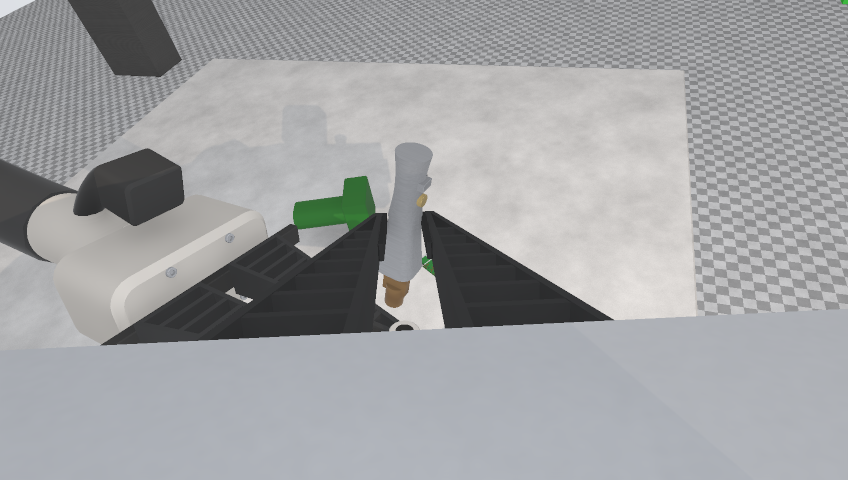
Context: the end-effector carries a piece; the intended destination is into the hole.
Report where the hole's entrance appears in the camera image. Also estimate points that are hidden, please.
[404, 330]

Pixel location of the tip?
[393, 301]

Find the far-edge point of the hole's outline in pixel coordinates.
[404, 324]

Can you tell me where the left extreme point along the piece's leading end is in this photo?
[384, 300]

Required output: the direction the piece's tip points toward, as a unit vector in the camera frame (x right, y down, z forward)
[-0.13, 0.75, 0.65]

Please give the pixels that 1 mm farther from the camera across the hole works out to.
1.8

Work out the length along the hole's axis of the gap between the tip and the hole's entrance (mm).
15.6 mm

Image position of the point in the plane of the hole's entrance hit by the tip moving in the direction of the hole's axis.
[393, 332]

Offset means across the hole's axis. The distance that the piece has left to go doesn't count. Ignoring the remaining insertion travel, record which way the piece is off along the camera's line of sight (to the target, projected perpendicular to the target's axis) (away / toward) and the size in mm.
Toward, 1.0 mm

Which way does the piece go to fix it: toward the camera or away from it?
Away from the camera, 1.0 mm.

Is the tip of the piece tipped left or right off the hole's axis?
Left

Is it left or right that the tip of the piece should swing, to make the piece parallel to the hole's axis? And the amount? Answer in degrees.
Right, 5.0°

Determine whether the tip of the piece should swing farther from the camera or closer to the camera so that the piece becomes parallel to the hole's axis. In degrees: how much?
Closer, 8.2°

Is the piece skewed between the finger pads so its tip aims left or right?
Left
